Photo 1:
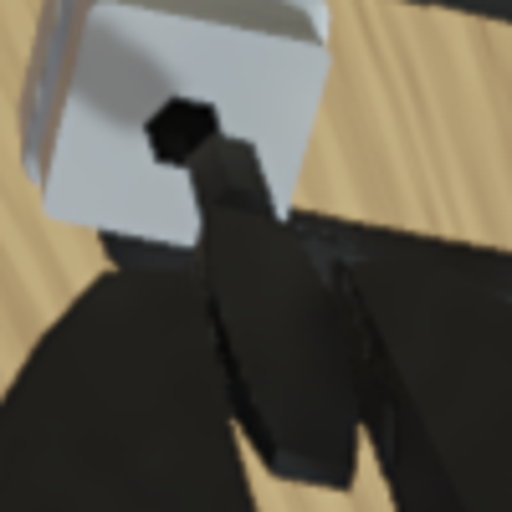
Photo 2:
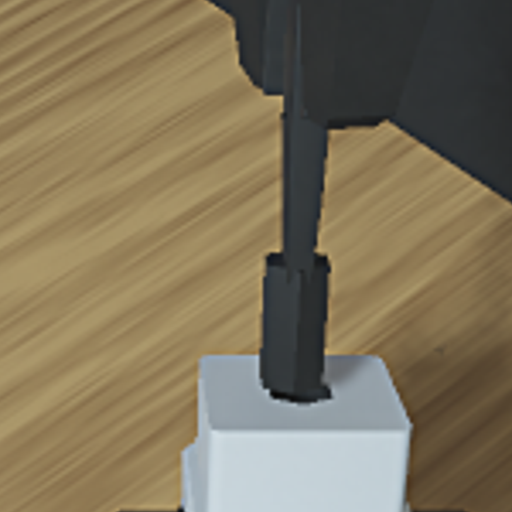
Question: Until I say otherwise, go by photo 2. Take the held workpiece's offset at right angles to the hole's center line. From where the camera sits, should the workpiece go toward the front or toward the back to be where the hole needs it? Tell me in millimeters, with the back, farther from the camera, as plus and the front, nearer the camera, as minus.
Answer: +4 mm

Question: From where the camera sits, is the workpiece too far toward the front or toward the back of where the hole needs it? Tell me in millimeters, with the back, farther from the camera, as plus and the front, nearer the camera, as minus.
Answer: -4 mm

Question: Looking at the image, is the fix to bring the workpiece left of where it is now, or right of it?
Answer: The fix is to bring it right.
